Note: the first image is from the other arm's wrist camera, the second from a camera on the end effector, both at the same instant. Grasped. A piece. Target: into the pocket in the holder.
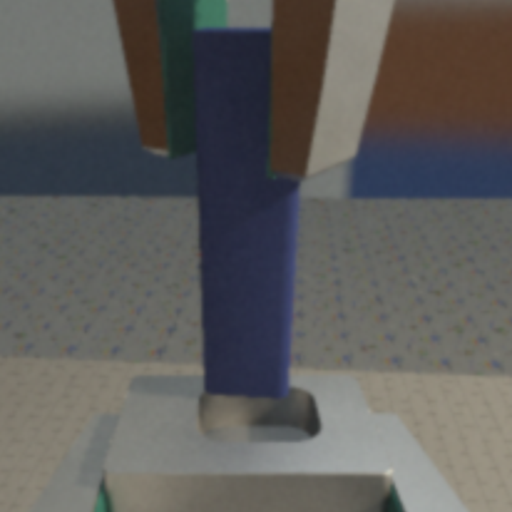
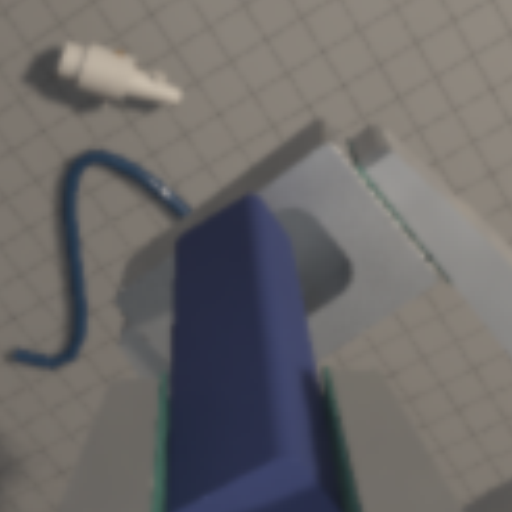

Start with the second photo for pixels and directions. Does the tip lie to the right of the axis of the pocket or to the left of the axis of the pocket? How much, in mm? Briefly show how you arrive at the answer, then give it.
Tip at [233, 243], pocket at [277, 275]
Gap along the axis ≈ 1.8 mm
Pushed straight in, it lands at [233, 239]
Its miss has a component of 44.5 px to the left
Scale that way ≈ 5.99 px/mm
Offset = 44.5 / 5.99 = 7.4 mm
Answer: Left, 7.4 mm
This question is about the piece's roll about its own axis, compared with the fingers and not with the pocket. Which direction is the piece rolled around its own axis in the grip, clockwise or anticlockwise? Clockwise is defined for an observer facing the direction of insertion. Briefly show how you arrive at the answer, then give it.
Across its tip, its midline runs from [191, 268] to [275, 217]
Square in the fingers, that would run from [182, 245] to [283, 241]
So it's rolled about 31° anticlockwise
Answer: Anticlockwise
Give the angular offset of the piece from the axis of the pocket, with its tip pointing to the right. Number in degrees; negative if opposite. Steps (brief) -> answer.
Tip at [233, 243]
50 mm back along its center line: [248, 442]
If it were straight, that would be at [221, 412]
The difference has a component of 27.6 px to the right
At about 8.68 px/mm, that's 27.6 / 8.68 = 3.2 mm
Its tail end leans asin(3.2 / 50) = 4° that way, so its tip points to the left
Answer: -4
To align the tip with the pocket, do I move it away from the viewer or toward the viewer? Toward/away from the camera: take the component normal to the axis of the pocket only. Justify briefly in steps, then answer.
The second photo: tip at [233, 243], pocket at [277, 275]
The first photo: tip at [247, 377], pocket at [257, 411]
Let g be the gap along the axis, d the offset away from the second photo's camera, and s the offset to the right in the second photo
s ≈ -7.4 mm
In the second photo it looks -5.4 mm out along the axis: 0.42 g + 0.91 d + 0.05 s = -5.4
In the first photo it looks 6.7 mm out along the axis: 0.84 g - 0.44 d - 0.32 s = 6.7
Solving: g = 1.8 mm, d = -6.4 mm
Answer: Away
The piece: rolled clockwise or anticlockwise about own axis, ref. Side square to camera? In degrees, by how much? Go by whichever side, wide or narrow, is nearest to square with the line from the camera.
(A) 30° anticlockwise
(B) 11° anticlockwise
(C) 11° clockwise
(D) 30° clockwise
A
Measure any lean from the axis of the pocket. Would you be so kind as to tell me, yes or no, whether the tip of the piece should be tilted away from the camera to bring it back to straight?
Yes
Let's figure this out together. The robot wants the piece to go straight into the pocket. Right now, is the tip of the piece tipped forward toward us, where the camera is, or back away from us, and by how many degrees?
Forward toward us, 5 degrees.
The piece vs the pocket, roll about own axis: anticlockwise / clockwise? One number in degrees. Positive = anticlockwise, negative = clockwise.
-5
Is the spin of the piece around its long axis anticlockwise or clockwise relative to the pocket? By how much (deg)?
Clockwise, 5°
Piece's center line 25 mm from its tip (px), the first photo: [248, 264]
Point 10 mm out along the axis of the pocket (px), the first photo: [258, 364]
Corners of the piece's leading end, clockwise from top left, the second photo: [169, 240], [254, 188], [296, 246], [212, 295]
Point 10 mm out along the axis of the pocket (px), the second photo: [278, 301]
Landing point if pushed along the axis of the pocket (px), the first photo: [247, 385]
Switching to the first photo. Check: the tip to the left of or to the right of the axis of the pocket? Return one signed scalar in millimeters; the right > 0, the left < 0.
-2.2
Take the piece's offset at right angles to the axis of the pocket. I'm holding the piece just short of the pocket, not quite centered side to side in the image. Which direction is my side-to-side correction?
Rightward.
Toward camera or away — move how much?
9.6 mm toward the camera.
